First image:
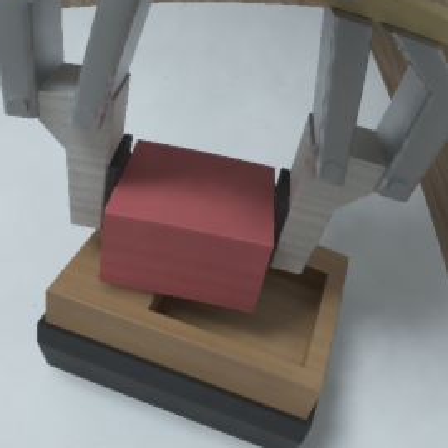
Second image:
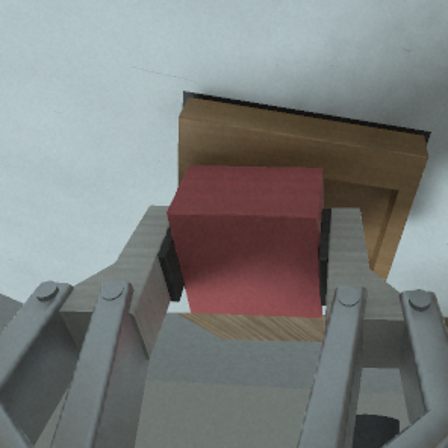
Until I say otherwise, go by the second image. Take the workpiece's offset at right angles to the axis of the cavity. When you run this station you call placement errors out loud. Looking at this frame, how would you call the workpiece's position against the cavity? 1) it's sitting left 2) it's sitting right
1

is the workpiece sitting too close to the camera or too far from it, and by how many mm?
too close to the camera, 4 mm

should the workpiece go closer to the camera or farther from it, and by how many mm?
farther from the camera, 4 mm

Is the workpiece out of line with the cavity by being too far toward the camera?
Yes

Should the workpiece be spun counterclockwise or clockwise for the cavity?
Clockwise

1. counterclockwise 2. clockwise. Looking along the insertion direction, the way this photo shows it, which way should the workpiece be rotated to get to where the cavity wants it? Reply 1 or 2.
2

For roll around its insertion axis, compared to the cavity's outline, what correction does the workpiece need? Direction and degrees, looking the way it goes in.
Clockwise 11°
